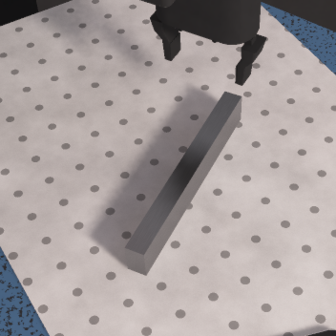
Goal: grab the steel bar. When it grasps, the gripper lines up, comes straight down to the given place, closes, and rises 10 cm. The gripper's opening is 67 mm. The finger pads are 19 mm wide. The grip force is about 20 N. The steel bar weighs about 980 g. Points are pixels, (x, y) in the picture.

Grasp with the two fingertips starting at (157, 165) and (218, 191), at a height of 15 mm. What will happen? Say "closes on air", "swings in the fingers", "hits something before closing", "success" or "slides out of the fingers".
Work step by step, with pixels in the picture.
Way in: clear.
The fingers overlap it by 16 mm from their tips.
Width at the pads: 20 mm
Once gripped, the pads press on it about 5° from head-on.
Weight: about 980 g
Center of mass: (188, 177), 0 mm horizontally from the middle of where it's gripped
The pads can hold that.
Answer: success
